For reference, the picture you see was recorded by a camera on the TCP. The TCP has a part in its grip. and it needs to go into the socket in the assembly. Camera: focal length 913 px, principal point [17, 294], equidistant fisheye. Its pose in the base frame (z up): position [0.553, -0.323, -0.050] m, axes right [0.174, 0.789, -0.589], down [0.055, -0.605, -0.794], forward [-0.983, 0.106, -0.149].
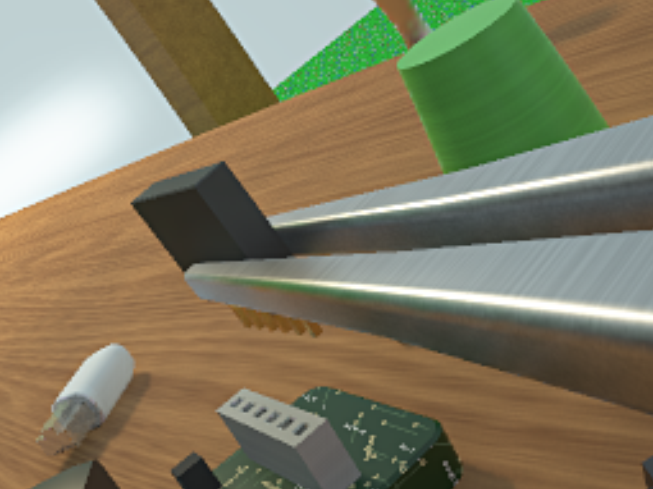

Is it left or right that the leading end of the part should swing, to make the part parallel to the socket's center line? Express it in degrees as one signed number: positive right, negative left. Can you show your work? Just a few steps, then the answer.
Leading end at [281, 329]
30 mm back along its center line: [173, 185]
If it were straight, that would be at [181, 179]
The difference has a component of 9.3 px left
At about 6.28 px/mm, that's 9.3 / 6.28 = 1.5 mm
Its tail end leans asin(1.5 / 30) = 3° that way, so its leading end points right
Answer: -3

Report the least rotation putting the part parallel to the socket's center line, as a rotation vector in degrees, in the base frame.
[-2, 2, 0]

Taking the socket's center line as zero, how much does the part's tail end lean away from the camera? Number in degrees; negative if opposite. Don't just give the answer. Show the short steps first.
If it were straight, the part would be seen about 70° from end-on
It's seen about 71° from end-on
Its tail end leans 71 - 70 = 1° away from the camera, so its leading end points towards the camera
Answer: 1

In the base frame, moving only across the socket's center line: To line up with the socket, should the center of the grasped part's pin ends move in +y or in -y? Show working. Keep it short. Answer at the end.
Move right ≈ -9.9 mm, along [0.29, 0.96, 0.00]
Move away from the camera ≈ 0.3 mm, along [-0.96, 0.29, 0.00]
y: -9.9 × 0.96 + 0.3 × 0.29 = -9.4 mm
Answer: -y

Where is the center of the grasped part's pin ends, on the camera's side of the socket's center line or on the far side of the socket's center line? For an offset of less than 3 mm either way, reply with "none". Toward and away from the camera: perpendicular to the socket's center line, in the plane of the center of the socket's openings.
none

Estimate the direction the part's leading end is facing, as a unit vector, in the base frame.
[0.03, 0.04, -1.00]
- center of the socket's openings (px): [266, 414]
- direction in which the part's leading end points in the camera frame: [0.63, 0.77, 0.12]
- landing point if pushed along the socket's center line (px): [315, 382]
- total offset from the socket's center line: 9.9 mm
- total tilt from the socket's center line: 3°
